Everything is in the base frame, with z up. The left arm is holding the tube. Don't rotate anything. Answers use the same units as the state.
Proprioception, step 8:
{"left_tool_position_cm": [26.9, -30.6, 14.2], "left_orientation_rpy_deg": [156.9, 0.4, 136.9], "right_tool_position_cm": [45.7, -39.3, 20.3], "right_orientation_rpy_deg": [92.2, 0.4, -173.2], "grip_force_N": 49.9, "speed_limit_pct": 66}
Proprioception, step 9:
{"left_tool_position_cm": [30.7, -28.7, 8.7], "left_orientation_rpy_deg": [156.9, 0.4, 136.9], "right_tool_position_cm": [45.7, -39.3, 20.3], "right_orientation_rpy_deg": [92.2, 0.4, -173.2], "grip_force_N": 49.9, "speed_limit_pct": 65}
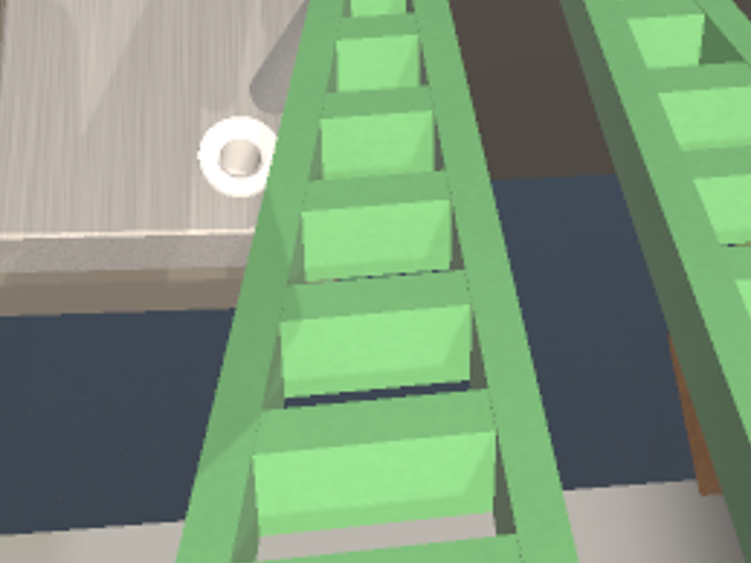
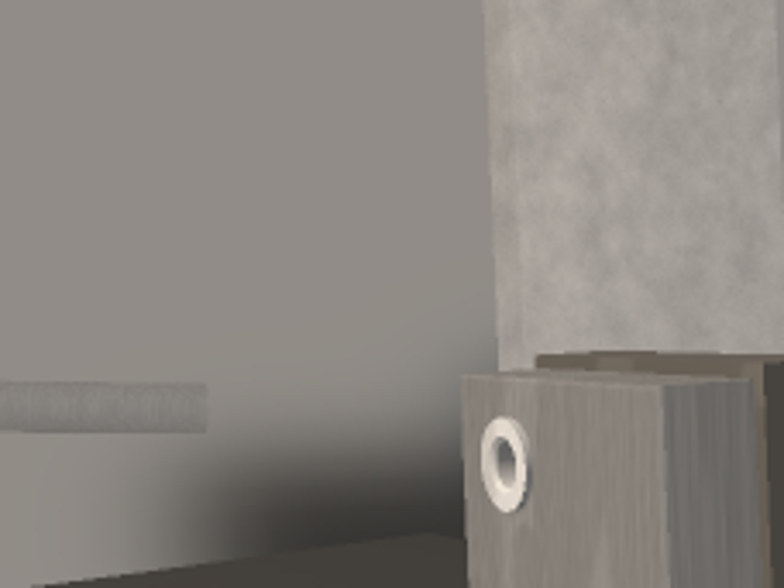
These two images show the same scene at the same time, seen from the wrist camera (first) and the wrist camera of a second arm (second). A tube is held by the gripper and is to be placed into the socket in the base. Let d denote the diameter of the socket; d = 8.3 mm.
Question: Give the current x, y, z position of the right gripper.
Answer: [45.7, -39.3, 20.3]
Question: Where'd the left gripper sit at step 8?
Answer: [26.9, -30.6, 14.2]
